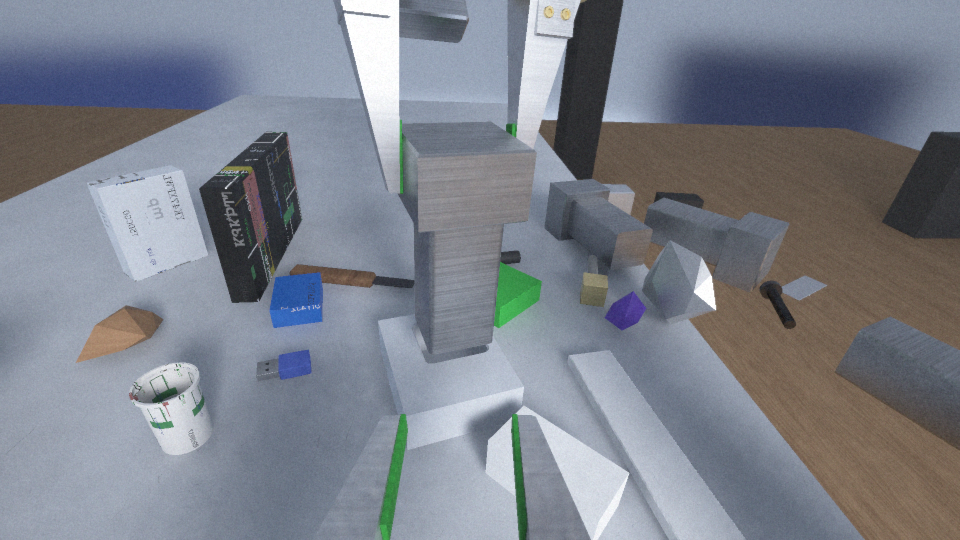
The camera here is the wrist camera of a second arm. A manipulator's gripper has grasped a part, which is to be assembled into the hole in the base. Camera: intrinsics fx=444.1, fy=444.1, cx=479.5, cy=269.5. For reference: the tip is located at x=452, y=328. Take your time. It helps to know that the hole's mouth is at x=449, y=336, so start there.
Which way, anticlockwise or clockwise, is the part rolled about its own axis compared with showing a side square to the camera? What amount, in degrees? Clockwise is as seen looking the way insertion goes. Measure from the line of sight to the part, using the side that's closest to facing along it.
19° anticlockwise
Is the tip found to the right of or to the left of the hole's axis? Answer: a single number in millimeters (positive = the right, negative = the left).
+1.9
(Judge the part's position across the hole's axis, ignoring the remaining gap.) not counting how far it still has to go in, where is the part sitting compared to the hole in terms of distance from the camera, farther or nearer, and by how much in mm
nearer, 12.4 mm
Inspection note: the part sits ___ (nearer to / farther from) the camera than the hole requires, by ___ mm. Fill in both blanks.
Nearer to, 12.4 mm
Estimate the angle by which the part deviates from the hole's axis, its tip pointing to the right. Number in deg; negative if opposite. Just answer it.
-1
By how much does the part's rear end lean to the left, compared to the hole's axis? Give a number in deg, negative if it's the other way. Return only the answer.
-1
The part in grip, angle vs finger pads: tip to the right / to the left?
right
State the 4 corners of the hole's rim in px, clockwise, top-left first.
x=411, y=324, x=468, y=313, x=489, y=350, x=426, y=363
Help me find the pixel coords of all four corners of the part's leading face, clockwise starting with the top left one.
x=414, y=315, x=472, y=305, x=494, y=342, x=429, y=355
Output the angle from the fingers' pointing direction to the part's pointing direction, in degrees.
13
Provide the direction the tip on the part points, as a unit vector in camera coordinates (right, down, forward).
[-0.06, 0.85, 0.52]
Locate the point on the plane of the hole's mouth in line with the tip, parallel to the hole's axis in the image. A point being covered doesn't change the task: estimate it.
x=452, y=350
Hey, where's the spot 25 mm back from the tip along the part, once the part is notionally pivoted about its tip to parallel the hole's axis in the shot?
x=453, y=290
